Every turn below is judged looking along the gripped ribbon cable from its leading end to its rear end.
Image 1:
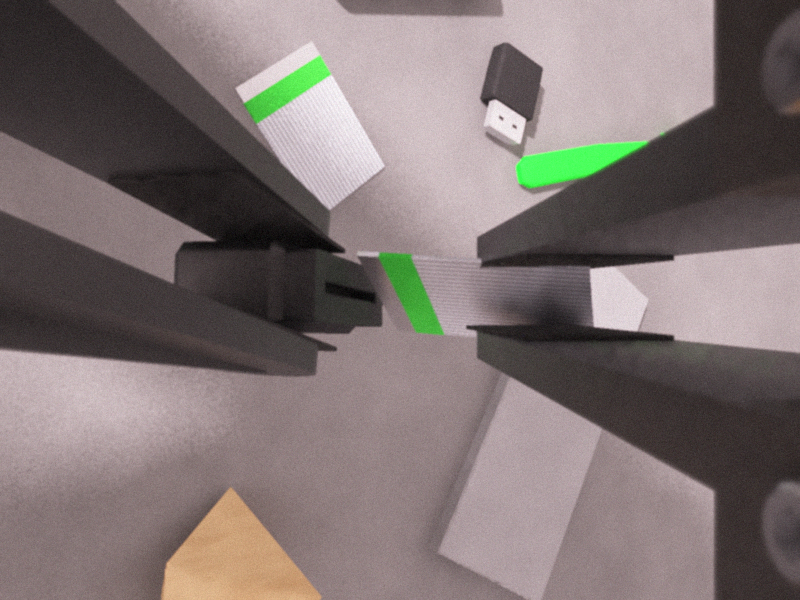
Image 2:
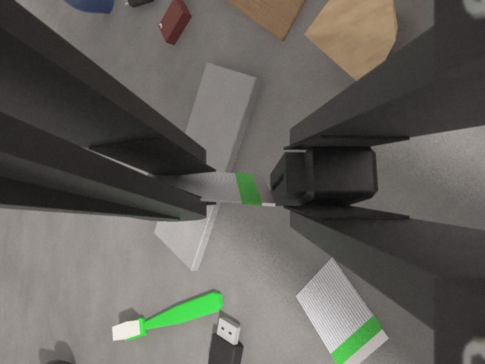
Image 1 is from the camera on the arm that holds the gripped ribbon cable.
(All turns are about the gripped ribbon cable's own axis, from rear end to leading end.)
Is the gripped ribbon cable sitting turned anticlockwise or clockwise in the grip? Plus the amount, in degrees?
Anticlockwise, 31°
